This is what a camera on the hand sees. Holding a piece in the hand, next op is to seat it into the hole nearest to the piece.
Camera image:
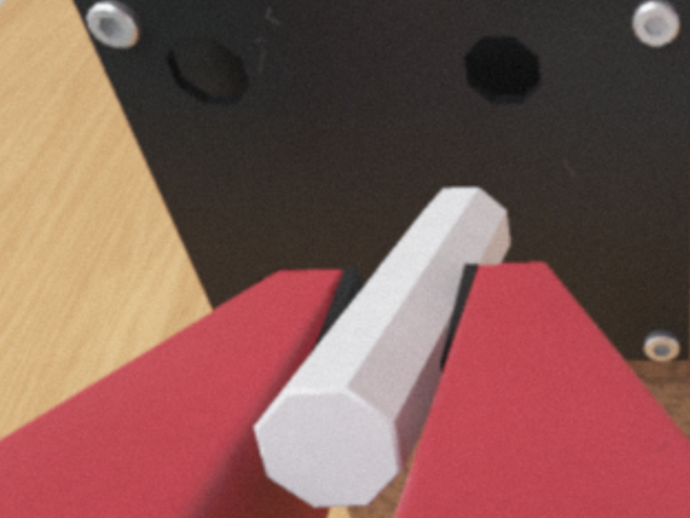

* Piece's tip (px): [466, 227]
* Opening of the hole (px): [502, 71]
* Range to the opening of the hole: 15.5 cm
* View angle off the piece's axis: 22 deg
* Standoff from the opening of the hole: 36 mm
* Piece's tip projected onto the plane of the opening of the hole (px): [502, 86]

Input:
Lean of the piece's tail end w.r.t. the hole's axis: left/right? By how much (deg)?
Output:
Left, 7 deg

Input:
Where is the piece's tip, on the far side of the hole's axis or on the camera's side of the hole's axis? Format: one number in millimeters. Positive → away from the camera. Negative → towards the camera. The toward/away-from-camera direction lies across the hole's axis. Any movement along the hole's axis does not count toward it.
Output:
3

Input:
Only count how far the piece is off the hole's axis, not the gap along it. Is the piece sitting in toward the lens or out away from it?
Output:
out

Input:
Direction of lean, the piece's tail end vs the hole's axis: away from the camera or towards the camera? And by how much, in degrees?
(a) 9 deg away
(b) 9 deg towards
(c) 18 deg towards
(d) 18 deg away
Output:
c

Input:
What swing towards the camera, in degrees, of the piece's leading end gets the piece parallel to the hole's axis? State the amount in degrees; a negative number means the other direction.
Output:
18
